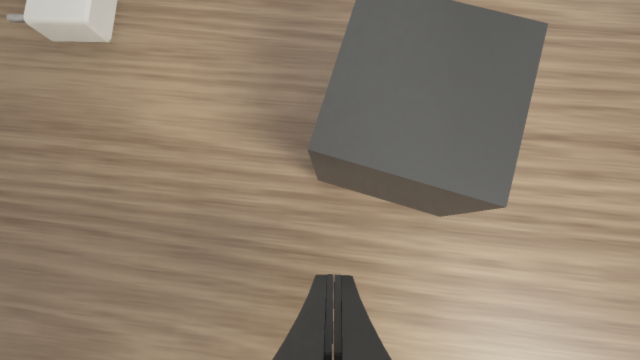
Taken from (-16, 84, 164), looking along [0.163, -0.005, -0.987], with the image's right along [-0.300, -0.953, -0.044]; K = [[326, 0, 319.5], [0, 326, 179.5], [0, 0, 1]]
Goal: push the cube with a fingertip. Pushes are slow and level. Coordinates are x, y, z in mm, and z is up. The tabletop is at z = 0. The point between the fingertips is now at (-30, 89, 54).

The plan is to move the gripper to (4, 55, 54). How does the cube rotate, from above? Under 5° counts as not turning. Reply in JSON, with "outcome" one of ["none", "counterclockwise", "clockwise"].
{"outcome": "none"}

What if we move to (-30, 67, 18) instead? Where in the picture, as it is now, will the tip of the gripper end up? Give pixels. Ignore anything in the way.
(381, 253)

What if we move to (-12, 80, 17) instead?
(338, 221)
